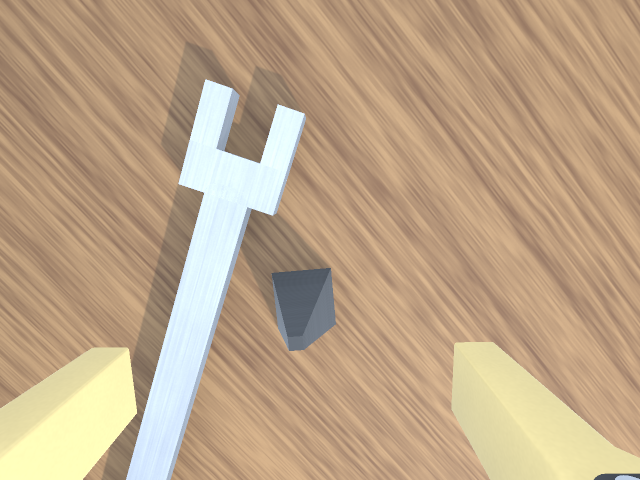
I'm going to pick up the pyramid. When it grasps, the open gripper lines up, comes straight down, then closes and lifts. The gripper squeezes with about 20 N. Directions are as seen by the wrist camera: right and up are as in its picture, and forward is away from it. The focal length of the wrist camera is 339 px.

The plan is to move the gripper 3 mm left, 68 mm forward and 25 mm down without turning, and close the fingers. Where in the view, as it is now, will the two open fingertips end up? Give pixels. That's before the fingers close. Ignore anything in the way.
[207, 374] and [387, 372]

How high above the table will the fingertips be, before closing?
31 mm

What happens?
The fingers miss it, and close on air.
